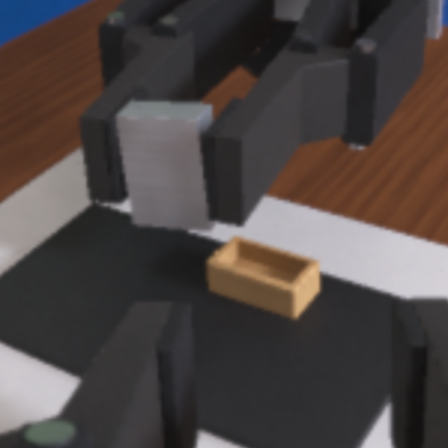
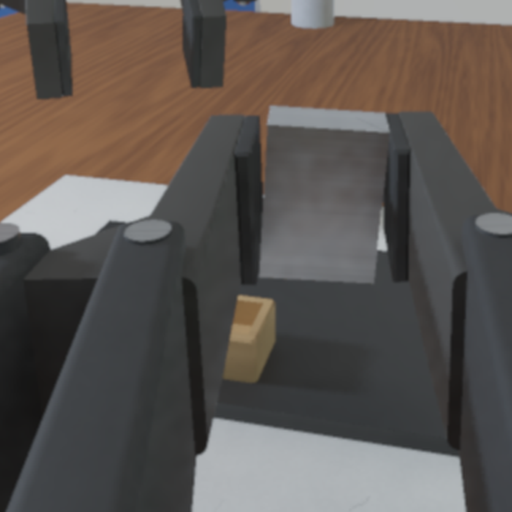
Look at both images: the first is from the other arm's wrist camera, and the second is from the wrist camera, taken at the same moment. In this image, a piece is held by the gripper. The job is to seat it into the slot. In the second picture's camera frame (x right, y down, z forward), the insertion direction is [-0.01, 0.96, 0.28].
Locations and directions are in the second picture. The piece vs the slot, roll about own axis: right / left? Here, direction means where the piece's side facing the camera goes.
right
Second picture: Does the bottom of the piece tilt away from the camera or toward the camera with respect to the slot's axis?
away
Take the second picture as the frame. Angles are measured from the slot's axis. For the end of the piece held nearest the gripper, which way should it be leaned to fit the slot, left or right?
left
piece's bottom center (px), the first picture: (178, 218)
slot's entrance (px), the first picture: (263, 261)
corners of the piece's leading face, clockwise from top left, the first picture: (148, 206), (223, 213), (210, 232), (133, 224)
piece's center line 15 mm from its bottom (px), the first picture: (169, 158)
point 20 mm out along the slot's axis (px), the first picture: (260, 182)
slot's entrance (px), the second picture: (201, 310)
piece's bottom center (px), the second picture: (316, 266)
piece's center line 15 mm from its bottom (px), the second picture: (323, 184)
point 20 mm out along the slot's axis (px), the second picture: (196, 201)
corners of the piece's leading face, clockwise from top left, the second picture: (263, 250), (370, 257), (373, 283), (259, 277)
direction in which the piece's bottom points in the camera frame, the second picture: [-0.07, 0.95, 0.30]
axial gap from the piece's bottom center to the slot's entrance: 8.1 mm
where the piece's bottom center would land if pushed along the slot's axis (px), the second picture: (316, 309)
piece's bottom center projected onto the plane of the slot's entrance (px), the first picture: (181, 249)
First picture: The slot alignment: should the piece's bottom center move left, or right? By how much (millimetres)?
18.0 mm right
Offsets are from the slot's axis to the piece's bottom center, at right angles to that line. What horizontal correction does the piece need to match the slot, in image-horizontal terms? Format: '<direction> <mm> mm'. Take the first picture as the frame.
right 18.0 mm
